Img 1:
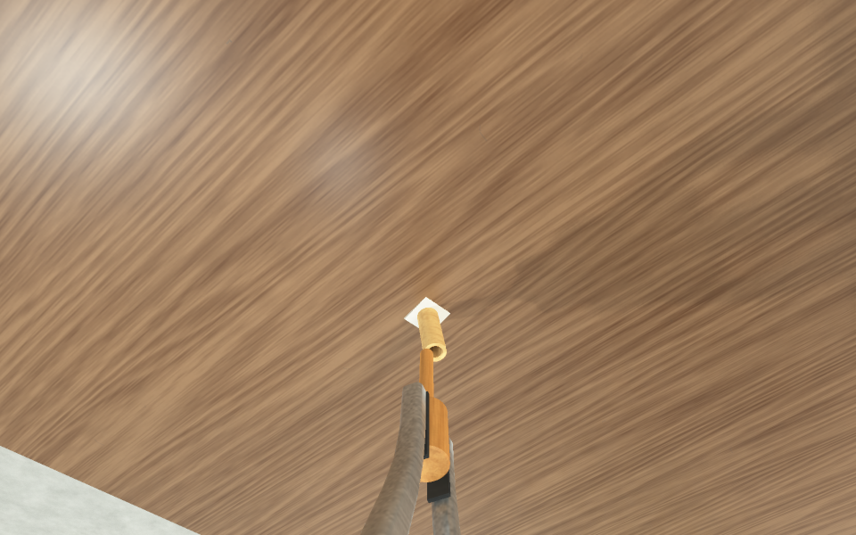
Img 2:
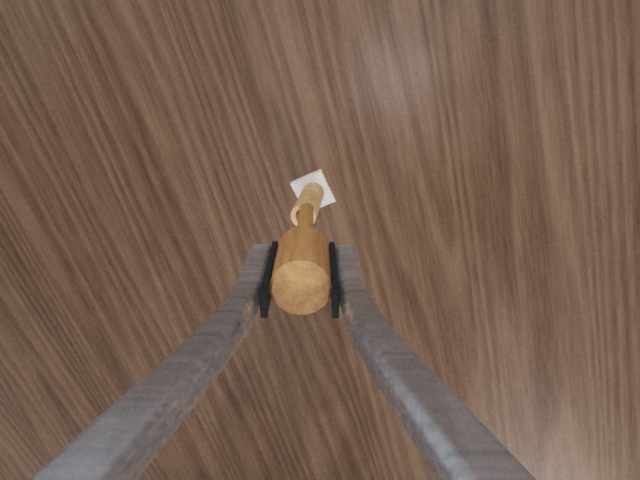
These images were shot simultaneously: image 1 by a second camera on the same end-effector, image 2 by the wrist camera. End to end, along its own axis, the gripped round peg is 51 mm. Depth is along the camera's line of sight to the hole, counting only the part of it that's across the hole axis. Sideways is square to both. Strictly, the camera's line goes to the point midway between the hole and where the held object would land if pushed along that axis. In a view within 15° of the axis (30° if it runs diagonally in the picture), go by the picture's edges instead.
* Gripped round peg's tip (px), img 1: [426, 354]
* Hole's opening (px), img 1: [435, 352]
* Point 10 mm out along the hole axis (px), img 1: [438, 371]
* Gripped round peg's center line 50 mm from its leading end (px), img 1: [425, 463]
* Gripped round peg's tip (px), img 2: [306, 209]
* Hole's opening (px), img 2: [303, 216]
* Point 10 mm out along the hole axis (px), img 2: [297, 229]
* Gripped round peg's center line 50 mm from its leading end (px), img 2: [300, 287]
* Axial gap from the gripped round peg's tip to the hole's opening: 0.5 mm
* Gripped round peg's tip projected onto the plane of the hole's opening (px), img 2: [306, 208]
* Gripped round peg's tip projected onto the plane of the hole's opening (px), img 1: [426, 353]
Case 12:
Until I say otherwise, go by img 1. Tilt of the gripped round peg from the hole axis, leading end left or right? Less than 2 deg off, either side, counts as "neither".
Right
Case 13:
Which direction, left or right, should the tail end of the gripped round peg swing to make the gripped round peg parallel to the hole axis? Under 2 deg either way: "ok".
Right
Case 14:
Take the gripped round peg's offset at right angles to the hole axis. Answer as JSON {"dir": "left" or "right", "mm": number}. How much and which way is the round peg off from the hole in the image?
{"dir": "left", "mm": 3.0}
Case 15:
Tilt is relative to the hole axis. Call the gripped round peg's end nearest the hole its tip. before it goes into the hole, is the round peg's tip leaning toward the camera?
no
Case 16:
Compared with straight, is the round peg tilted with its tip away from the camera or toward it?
It's tilted with its tip away from the camera.
